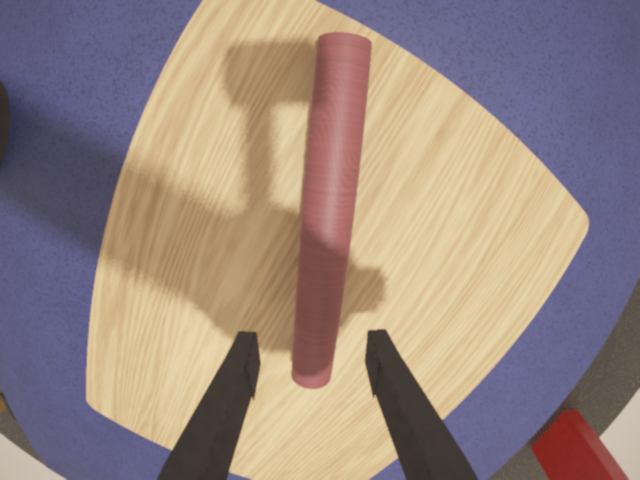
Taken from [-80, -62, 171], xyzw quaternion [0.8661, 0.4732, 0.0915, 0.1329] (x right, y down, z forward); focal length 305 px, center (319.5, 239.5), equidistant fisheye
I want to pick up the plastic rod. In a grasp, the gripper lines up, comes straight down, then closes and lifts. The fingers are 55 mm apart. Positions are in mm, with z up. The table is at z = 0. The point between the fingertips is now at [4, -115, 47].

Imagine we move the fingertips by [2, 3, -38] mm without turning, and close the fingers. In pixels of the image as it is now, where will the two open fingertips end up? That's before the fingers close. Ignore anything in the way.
[273, 310] and [362, 309]

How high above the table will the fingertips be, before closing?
10 mm

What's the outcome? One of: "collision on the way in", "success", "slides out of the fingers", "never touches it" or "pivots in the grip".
success
